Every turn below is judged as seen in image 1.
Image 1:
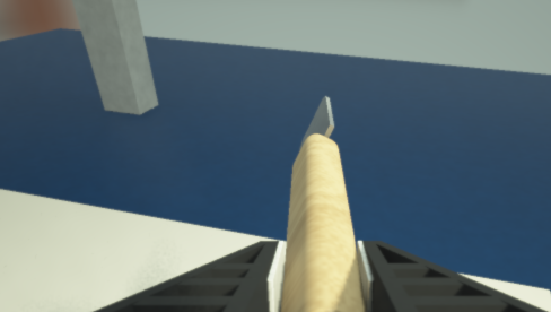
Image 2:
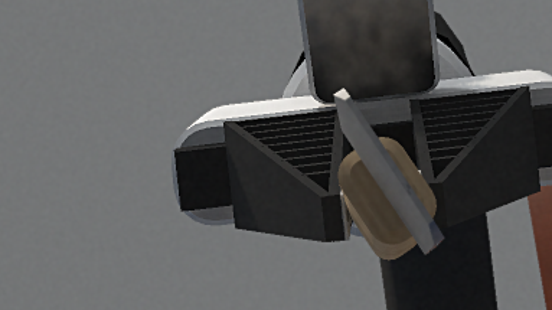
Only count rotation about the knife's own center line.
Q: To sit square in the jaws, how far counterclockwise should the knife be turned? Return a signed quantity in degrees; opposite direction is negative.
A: 27.6
